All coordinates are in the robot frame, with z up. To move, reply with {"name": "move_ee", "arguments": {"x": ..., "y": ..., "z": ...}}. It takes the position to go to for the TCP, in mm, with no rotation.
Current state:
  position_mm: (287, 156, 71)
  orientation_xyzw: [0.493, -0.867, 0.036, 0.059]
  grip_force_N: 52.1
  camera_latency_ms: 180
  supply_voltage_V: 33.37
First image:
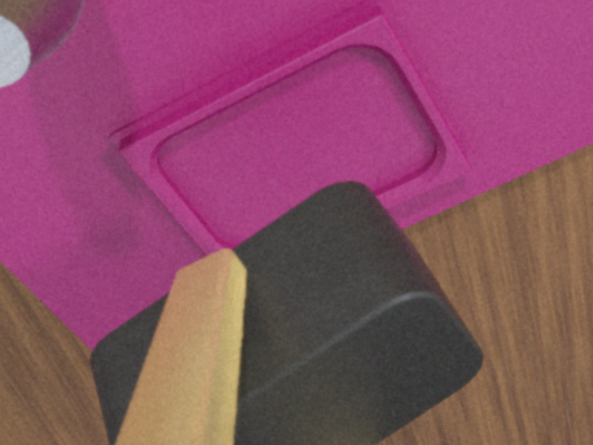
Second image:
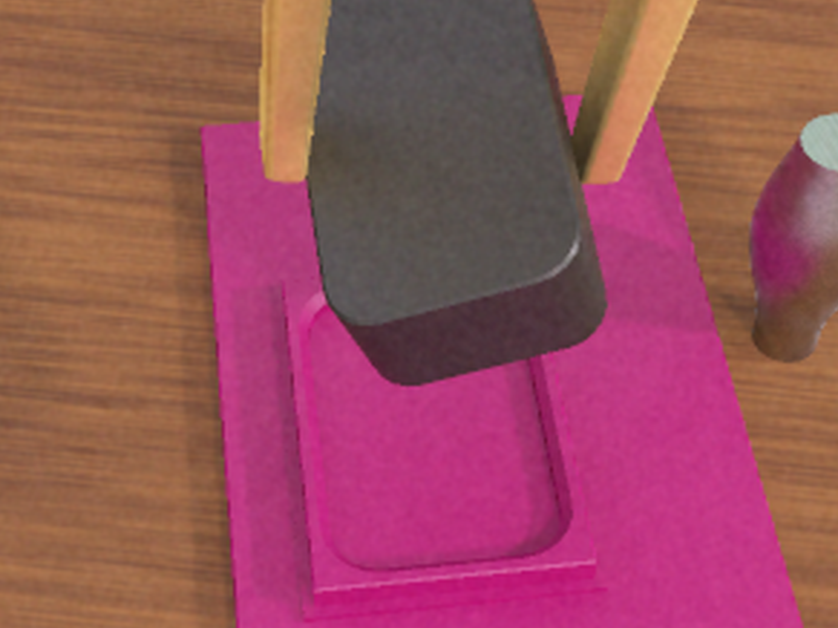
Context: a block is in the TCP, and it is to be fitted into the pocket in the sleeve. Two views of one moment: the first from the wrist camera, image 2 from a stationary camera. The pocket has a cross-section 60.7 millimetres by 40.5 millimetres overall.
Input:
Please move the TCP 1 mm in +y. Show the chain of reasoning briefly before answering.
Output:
Now at (287, 156, 71)
Move by (0, 1, 0)
x: 287 + 0 = 287
y: 156 + 1 = 157
z: 71 + 0 = 71
Answer: {"name": "move_ee", "arguments": {"x": 287, "y": 157, "z": 71}}

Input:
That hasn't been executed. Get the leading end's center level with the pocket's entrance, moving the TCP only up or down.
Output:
{"name": "move_ee", "arguments": {"x": 287, "y": 156, "z": 25}}
